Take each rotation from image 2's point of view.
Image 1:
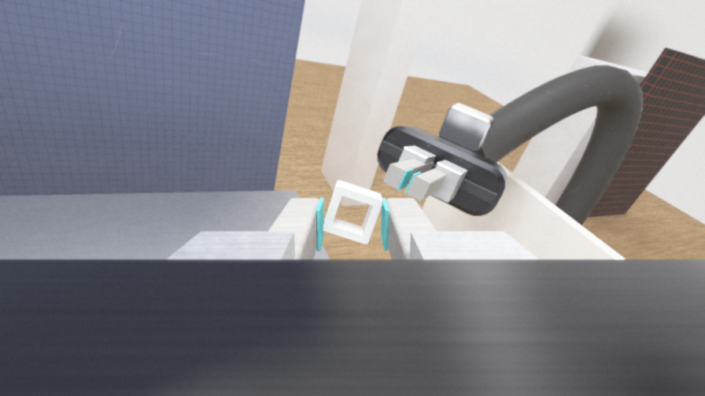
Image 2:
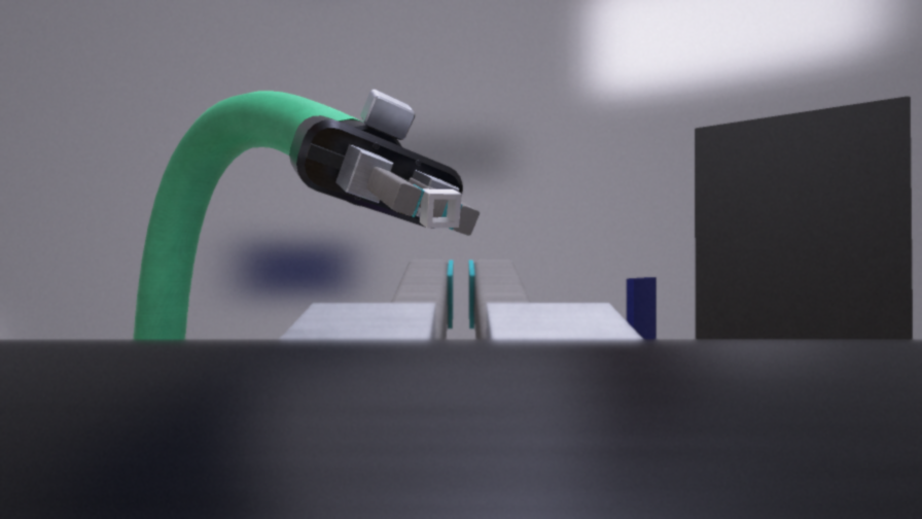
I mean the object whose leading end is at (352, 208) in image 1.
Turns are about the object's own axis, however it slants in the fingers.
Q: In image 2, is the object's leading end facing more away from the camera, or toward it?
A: Toward
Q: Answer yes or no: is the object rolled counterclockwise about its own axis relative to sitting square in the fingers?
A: Yes
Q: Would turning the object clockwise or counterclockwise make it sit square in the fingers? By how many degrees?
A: 18.6 degrees clockwise
